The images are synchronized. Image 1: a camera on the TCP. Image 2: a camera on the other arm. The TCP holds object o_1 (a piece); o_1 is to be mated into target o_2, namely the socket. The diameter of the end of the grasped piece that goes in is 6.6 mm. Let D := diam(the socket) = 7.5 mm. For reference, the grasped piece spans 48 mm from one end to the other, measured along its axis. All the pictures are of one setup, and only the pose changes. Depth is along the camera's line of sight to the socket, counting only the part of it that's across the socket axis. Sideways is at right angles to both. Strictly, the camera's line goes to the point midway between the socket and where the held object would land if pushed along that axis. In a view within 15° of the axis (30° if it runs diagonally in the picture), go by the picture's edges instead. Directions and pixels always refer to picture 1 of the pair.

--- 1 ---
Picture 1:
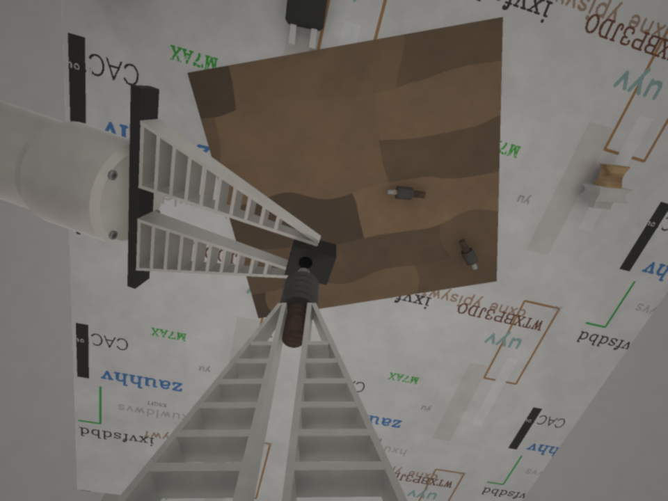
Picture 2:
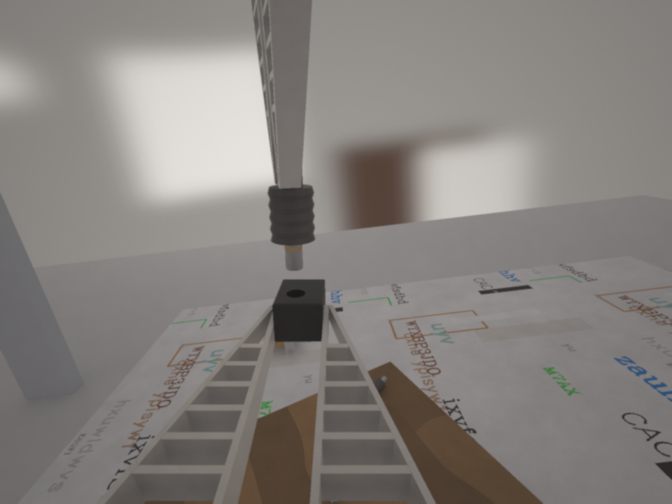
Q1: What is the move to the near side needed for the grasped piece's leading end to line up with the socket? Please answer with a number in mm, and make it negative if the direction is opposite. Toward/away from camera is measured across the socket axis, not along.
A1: 0.0
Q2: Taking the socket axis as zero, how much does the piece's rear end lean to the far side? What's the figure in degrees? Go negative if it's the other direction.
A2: 0
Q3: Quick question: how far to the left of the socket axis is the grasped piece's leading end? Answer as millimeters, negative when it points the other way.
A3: 0.0
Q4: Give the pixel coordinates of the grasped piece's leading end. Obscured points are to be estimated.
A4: (303, 273)
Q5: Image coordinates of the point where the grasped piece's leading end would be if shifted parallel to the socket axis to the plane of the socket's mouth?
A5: (305, 262)
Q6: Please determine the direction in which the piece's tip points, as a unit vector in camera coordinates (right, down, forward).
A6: [-0.01, -0.46, 0.89]
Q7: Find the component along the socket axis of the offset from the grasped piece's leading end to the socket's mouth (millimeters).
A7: 10.7 mm

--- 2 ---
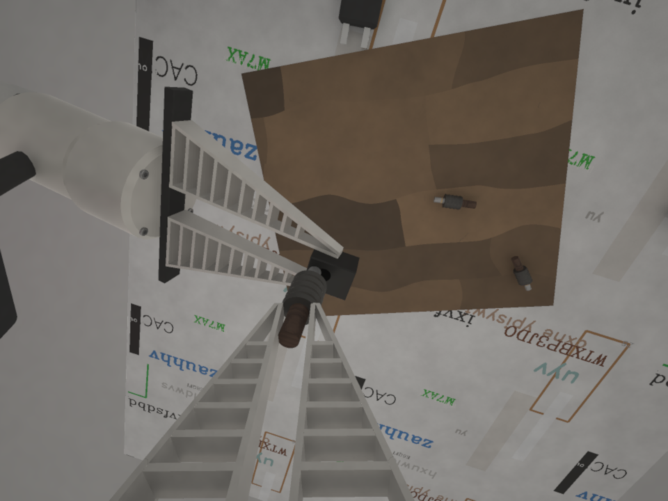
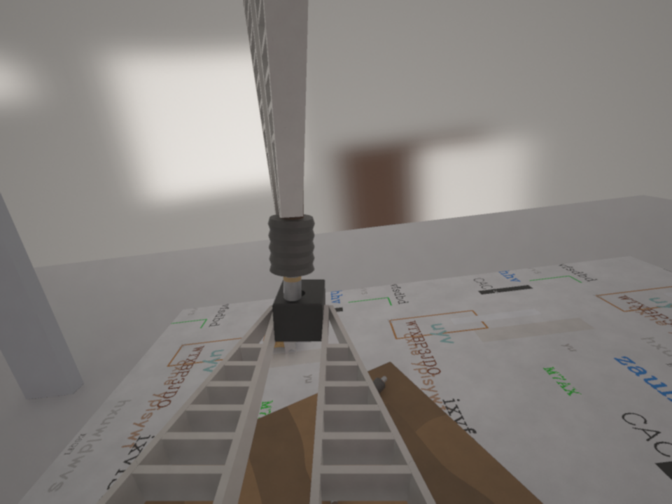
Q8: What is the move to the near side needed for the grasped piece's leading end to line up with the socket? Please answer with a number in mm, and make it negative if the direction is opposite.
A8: -0.3
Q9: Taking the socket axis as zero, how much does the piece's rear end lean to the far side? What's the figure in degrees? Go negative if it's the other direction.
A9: 2
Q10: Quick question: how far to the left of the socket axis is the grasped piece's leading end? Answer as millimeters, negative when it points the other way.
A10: 4.7
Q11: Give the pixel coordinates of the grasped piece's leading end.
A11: (314, 271)
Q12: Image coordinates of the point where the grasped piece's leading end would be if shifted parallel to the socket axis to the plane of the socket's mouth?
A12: (315, 271)
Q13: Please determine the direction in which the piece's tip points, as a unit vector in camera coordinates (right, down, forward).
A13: [0.15, -0.49, 0.86]
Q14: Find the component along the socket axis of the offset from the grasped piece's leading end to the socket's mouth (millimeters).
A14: 0.5 mm
